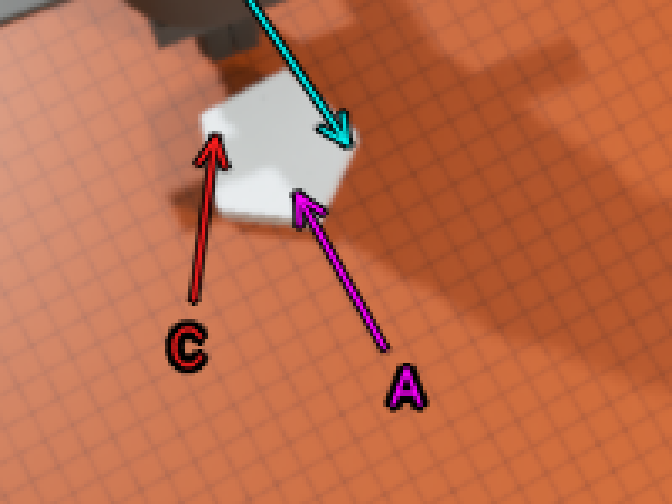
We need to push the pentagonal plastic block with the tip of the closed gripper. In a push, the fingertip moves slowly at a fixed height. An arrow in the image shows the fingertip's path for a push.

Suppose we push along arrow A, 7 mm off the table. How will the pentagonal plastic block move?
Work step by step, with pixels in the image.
The push goes from (384, 348) to (297, 195).
In the image, it goes mostly up.
The center of mass is at (276, 154).
The push's line passes through the center of mass.
Pushing up, through the center of mass, slides it with almost no turn.
Answer: It slides along with almost no turn.
